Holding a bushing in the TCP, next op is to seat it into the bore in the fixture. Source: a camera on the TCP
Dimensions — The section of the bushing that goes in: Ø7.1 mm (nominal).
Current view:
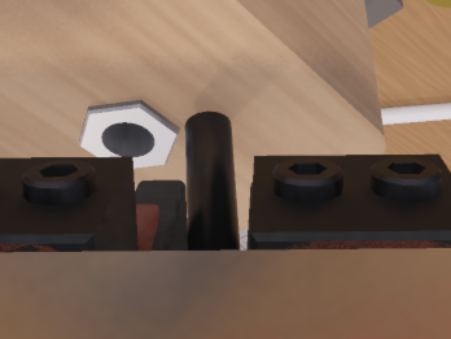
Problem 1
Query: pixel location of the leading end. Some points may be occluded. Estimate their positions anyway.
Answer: (208, 125)

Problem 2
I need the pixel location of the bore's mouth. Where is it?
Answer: (128, 140)

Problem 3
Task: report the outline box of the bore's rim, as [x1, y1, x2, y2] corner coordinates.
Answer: [101, 122, 154, 157]

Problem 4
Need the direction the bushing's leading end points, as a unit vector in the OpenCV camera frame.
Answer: [-0.10, -0.77, 0.63]

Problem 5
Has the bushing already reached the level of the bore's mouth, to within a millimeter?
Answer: Yes

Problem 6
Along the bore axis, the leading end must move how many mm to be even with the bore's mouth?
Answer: 0.6 mm

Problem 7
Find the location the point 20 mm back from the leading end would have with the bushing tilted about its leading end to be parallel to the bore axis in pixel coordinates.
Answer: (200, 236)

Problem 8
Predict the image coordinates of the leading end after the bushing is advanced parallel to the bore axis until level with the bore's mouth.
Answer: (208, 122)

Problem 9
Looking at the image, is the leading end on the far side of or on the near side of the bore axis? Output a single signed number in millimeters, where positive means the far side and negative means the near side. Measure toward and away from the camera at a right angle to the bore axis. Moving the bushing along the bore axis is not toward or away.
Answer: -6.1

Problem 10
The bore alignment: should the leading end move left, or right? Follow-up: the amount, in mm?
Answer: Left, 11.9 mm

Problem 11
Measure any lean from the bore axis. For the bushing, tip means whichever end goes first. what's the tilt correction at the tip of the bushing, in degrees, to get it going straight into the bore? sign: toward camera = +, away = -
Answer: -4.3°

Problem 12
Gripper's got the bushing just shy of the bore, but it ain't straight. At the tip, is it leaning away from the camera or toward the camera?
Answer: Toward

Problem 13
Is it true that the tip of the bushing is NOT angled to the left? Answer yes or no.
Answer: no

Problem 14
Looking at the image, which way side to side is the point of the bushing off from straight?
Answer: Left
